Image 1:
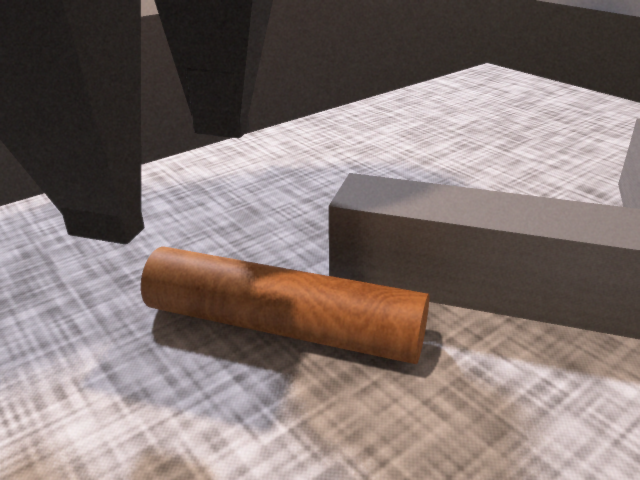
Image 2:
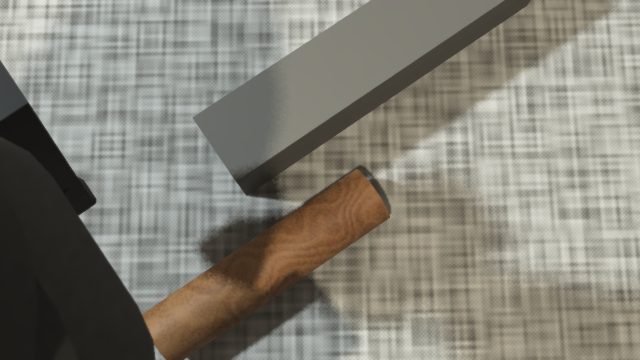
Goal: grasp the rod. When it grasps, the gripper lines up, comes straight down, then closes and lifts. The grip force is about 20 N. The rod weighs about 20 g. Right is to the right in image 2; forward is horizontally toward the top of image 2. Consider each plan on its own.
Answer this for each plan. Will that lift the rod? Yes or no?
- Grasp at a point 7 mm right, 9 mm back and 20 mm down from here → No
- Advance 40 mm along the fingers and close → Yes
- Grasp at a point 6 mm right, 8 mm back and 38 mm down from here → Yes
